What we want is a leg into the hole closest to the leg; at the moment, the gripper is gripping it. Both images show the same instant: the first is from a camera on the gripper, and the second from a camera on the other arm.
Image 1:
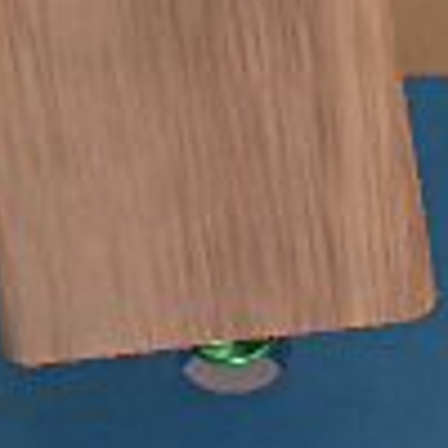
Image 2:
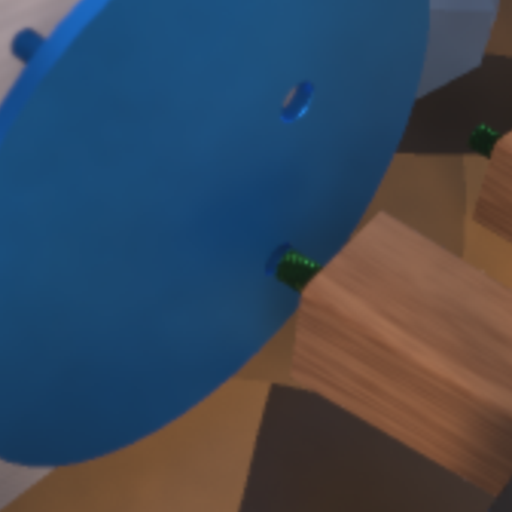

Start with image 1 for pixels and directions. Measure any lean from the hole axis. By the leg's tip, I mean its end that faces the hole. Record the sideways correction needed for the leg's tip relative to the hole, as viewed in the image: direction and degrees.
Left, 7.0°
